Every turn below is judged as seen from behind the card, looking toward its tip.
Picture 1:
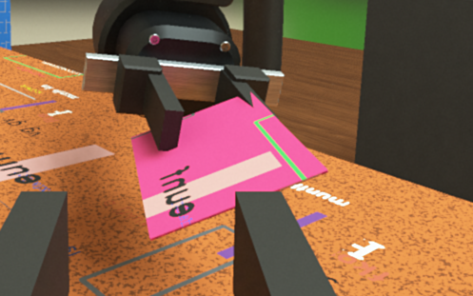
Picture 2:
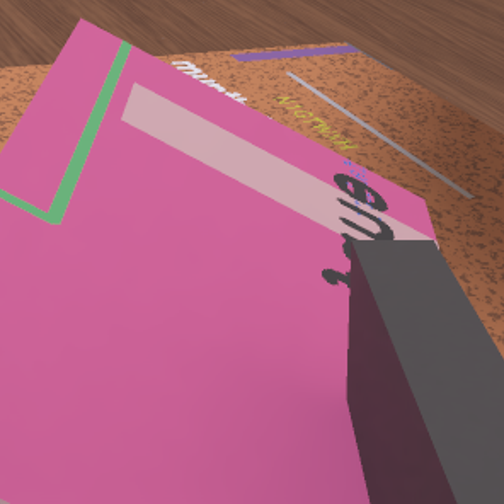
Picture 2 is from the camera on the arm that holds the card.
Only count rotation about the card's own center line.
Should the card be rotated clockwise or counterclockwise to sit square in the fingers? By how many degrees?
counterclockwise, 28°

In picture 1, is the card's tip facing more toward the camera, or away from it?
toward

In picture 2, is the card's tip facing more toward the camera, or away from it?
away
